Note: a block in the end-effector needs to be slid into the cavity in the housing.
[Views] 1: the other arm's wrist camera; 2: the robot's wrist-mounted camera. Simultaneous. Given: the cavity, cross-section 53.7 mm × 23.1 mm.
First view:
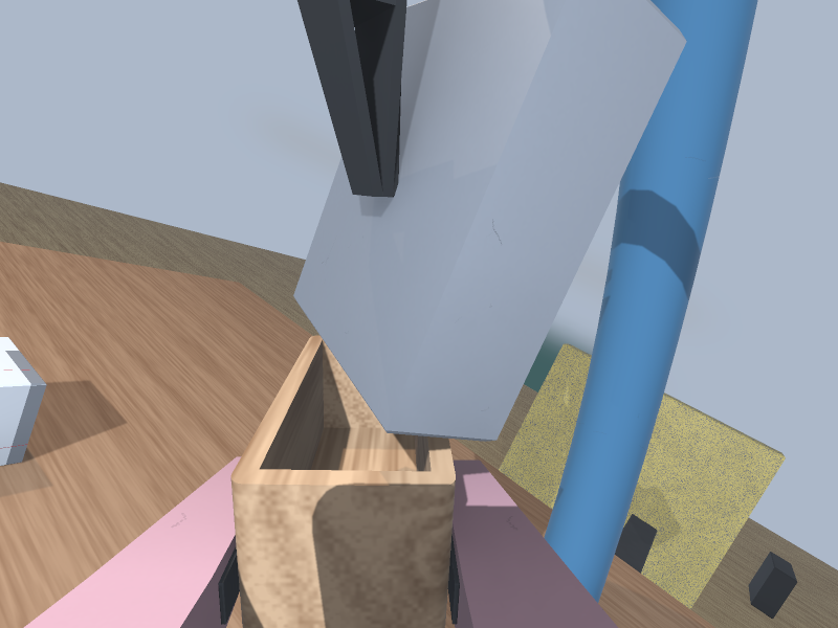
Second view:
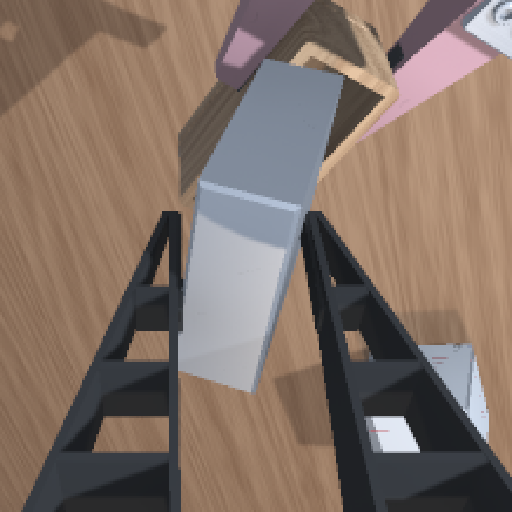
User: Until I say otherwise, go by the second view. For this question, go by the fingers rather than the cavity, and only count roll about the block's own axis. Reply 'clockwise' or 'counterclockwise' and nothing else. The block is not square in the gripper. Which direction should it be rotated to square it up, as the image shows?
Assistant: counterclockwise
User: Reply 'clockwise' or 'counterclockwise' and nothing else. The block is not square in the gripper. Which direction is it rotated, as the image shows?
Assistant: clockwise
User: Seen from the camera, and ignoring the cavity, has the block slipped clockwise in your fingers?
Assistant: Yes
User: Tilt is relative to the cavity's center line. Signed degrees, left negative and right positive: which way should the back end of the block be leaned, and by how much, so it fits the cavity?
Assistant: +15°
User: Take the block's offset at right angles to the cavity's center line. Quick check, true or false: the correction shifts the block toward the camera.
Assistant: False
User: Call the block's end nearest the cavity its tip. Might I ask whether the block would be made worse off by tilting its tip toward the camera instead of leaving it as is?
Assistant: No
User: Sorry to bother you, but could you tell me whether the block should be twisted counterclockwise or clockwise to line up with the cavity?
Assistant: Clockwise
